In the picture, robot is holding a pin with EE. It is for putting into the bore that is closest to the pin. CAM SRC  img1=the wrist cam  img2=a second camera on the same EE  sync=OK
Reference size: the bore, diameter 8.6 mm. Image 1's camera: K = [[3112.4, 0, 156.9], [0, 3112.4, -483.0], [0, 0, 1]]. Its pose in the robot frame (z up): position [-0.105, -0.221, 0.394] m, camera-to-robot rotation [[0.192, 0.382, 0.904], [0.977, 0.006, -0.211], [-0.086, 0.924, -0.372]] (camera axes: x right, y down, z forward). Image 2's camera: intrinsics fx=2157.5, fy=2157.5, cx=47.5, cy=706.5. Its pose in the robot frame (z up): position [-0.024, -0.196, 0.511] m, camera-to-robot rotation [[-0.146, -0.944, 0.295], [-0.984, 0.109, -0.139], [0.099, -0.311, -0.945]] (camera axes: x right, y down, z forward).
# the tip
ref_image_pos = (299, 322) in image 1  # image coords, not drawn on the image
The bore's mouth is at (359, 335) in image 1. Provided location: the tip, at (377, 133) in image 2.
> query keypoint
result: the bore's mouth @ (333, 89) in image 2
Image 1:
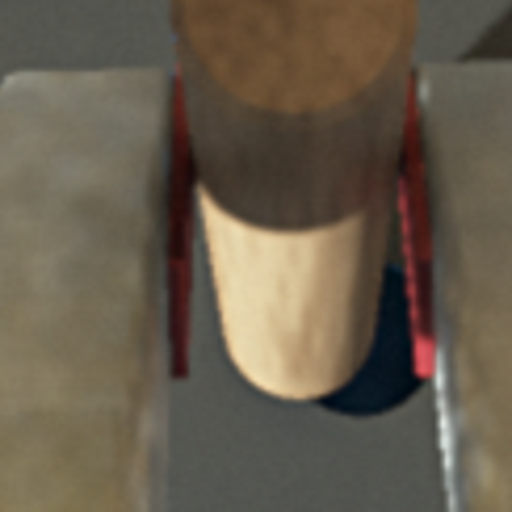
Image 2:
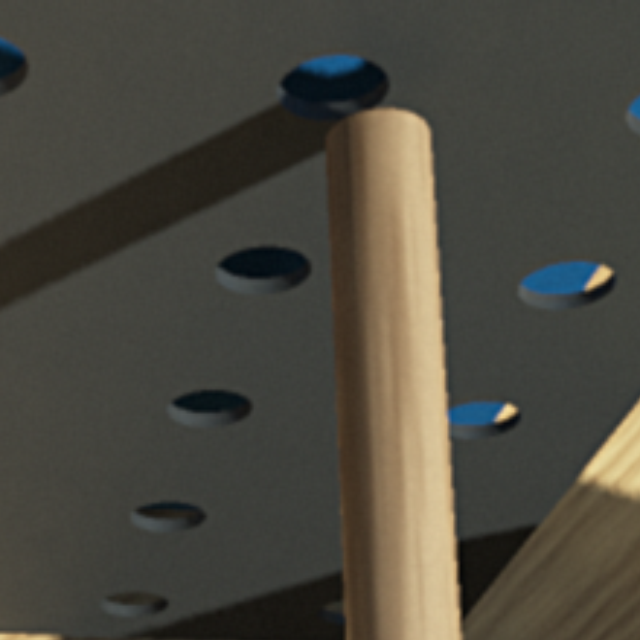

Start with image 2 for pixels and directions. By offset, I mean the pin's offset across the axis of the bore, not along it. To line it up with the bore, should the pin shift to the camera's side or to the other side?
the camera's side
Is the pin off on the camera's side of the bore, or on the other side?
the other side
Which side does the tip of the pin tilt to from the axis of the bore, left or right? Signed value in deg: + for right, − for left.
0
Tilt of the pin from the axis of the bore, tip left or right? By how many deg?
0°
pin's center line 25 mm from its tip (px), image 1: (297, 245)
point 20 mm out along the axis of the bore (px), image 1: (364, 279)
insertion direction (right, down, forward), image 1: [0.05, 0.38, 0.92]
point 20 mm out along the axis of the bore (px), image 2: (344, 321)
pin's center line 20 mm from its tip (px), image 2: (389, 369)
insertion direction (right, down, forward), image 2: [0.00, -0.95, 0.31]
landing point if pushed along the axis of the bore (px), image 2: (374, 91)
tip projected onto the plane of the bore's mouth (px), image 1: (299, 331)
